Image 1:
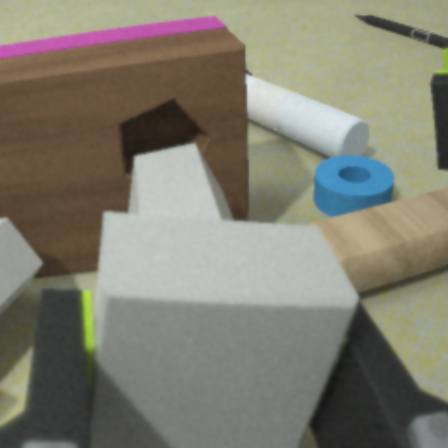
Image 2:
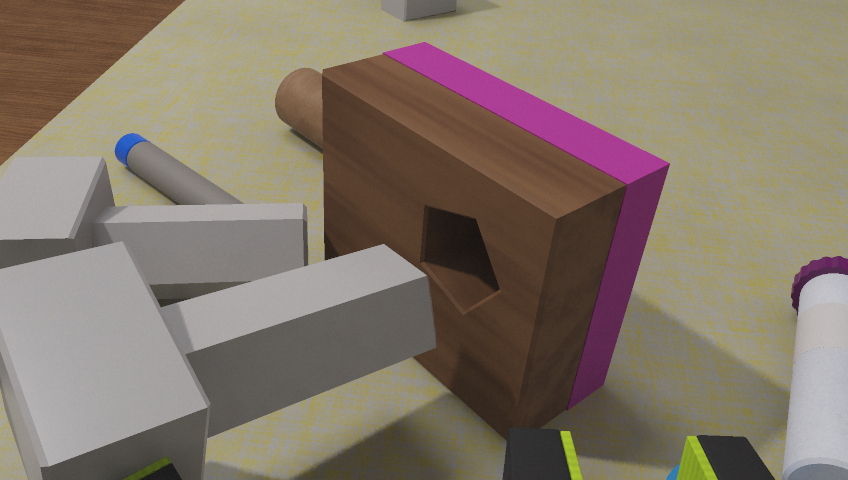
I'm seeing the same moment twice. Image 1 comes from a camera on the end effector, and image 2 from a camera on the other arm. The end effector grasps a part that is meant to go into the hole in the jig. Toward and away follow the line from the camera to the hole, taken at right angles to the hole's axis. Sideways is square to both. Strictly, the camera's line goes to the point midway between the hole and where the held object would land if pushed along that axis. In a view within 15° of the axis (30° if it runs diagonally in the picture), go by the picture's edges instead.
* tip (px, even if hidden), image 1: (172, 185)
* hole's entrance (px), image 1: (162, 145)
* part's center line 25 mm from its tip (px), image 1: (181, 228)
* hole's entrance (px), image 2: (455, 259)
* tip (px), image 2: (406, 301)
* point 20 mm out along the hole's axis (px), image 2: (390, 290)
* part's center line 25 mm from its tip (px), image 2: (312, 333)
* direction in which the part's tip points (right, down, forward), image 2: [0.80, -0.23, 0.55]
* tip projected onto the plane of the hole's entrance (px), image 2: (453, 277)
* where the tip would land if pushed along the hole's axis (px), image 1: (163, 161)
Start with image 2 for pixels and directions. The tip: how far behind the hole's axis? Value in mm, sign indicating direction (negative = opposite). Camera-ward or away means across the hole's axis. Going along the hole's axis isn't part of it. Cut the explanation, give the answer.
4
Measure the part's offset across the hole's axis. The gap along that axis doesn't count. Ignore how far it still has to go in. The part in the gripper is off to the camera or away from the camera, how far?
Away from the camera, 4 mm.
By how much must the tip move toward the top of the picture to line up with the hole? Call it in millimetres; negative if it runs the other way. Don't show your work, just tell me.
4
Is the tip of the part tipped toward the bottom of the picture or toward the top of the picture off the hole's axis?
down
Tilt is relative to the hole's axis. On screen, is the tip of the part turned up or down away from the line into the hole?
down
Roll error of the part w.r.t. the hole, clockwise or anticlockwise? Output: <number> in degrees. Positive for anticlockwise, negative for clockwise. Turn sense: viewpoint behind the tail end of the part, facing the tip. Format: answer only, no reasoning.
-12
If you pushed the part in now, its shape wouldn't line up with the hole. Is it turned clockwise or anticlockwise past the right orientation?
It's turned clockwise past it.
